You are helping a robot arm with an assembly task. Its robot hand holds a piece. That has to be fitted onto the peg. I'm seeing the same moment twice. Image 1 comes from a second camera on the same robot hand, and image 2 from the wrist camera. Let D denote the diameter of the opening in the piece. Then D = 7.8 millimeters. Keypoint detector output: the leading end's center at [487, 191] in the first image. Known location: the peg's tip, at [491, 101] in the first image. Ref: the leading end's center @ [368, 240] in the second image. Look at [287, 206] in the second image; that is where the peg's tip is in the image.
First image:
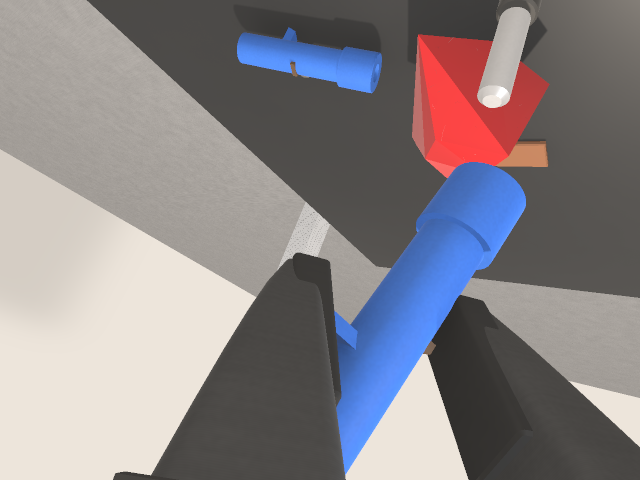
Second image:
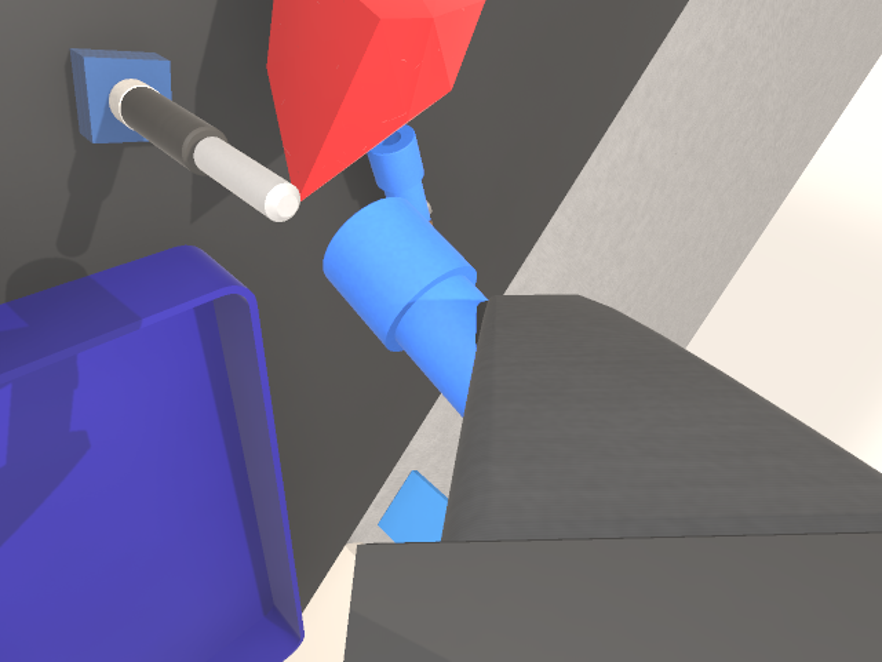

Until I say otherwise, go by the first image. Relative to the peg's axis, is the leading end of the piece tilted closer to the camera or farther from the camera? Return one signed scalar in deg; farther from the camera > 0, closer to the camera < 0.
8
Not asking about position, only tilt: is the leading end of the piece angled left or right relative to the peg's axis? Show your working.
Leading end at [487, 191]
50 mm back along its center line: [356, 382]
If it were straight, that would be at [425, 424]
The difference has a component of 76.3 px left
At about 5.76 px/mm, that's 76.3 / 5.76 = 13.2 mm
Its back end leans asin(13.2 / 50) = 15° that way, so its leading end points right
So: right
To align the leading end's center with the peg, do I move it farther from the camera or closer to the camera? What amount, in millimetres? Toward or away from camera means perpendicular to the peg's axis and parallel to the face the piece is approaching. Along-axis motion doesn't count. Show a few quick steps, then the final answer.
The first image: leading end at [487, 191], peg at [491, 101]
The second image: leading end at [368, 240], peg at [287, 206]
Let g be the gap along the axis, d the offset away from the first image's camera, and s the offset to the right in the first image
s ≈ 4.1 mm
In the first image it looks 18.2 mm out along the axis: 0.75 g + 0.66 d - 0.02 s = 18.2
In the second image it looks -2.5 mm across the axis (down is positive): -0.93 d - 0.36 s = -2.5
Solving: g = 23.4 mm, d = 1.1 mm
So: closer, 1.1 mm
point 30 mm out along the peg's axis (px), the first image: [461, 210]
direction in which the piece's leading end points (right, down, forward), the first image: [0.60, -0.72, 0.35]
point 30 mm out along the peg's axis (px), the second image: [399, 281]
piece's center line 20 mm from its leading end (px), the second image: [452, 332]
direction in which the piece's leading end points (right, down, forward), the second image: [-0.64, -0.70, 0.32]
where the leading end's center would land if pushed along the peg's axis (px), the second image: [282, 185]
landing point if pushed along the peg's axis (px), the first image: [509, 107]
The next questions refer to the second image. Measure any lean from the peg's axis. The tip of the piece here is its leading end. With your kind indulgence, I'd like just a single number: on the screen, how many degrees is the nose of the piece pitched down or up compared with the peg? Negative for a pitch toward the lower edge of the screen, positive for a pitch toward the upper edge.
+13°
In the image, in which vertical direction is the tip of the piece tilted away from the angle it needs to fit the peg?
Up
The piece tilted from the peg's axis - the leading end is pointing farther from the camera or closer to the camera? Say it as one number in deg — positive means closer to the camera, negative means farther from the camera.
11
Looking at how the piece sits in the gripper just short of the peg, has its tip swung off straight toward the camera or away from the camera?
Its tip has swung 11° toward the camera.
